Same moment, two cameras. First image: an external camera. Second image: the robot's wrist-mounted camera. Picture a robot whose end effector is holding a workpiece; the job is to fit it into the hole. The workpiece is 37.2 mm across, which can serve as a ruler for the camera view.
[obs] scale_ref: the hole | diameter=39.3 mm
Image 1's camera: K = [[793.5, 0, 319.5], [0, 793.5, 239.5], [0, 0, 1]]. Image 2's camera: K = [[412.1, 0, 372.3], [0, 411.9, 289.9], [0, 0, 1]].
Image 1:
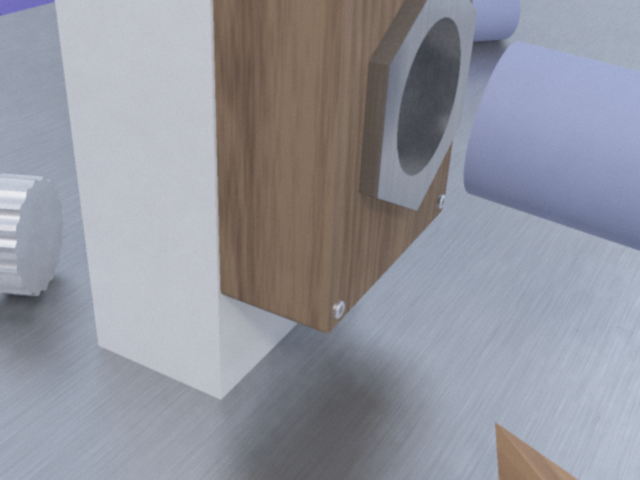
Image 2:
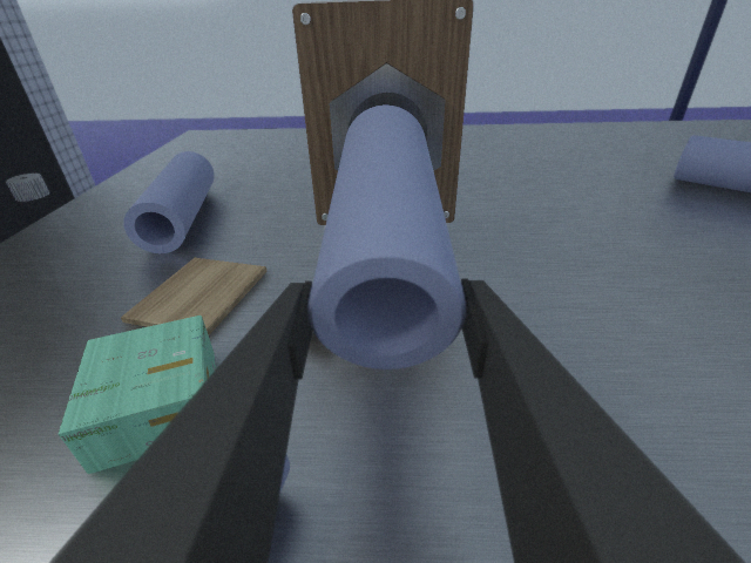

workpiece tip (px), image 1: [494, 119]
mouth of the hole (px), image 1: [430, 98]
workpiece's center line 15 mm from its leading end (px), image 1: [556, 137]
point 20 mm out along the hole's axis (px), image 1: [509, 116]
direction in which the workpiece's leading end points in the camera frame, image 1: [-0.87, -0.33, 0.37]
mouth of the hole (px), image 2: [387, 136]
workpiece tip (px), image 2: [385, 148]
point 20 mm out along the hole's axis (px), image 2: [387, 147]
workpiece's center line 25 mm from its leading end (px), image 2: [385, 169]
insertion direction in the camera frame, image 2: [0.02, -0.57, 0.82]
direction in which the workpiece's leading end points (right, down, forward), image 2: [0.02, -0.62, 0.79]
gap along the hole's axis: 17.0 mm
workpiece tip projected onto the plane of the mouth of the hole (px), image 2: [385, 138]
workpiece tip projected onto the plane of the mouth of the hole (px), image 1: [428, 104]
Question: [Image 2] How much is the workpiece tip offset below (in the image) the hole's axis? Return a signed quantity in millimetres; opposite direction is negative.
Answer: 1.1
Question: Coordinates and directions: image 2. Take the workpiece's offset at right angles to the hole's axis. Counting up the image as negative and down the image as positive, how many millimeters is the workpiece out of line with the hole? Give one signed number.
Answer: +1.1 mm
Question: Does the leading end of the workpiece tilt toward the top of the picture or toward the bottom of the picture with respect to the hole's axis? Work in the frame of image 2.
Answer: up
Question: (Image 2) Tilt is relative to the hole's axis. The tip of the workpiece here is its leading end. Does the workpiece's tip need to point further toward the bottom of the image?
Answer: Yes
